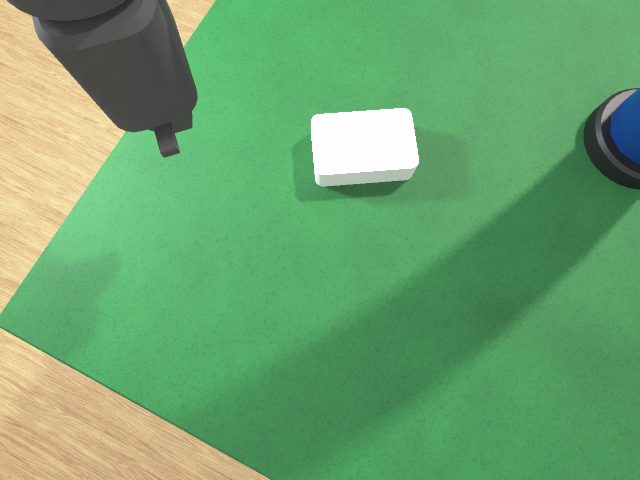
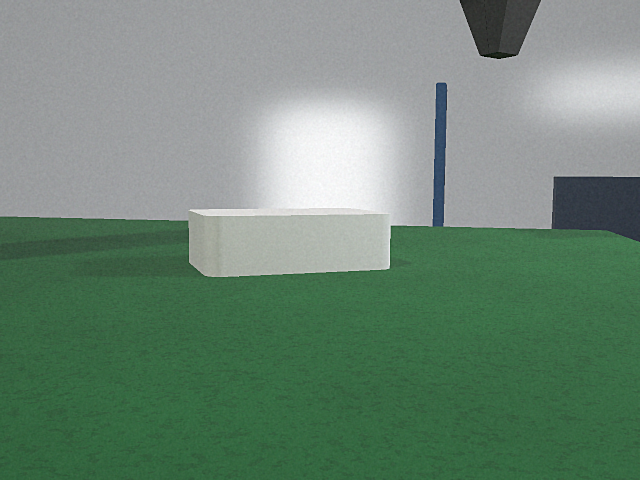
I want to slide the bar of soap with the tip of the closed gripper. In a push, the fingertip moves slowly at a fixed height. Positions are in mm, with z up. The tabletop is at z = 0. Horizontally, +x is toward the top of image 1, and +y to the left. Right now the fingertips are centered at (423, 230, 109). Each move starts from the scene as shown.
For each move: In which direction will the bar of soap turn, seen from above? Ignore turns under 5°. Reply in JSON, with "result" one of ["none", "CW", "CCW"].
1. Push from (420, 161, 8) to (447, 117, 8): {"result": "none"}
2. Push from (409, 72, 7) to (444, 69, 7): {"result": "CCW"}
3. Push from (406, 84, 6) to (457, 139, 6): {"result": "CW"}
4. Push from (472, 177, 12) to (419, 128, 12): {"result": "CCW"}
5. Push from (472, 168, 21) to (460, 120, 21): {"result": "none"}
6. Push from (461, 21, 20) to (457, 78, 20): {"result": "none"}
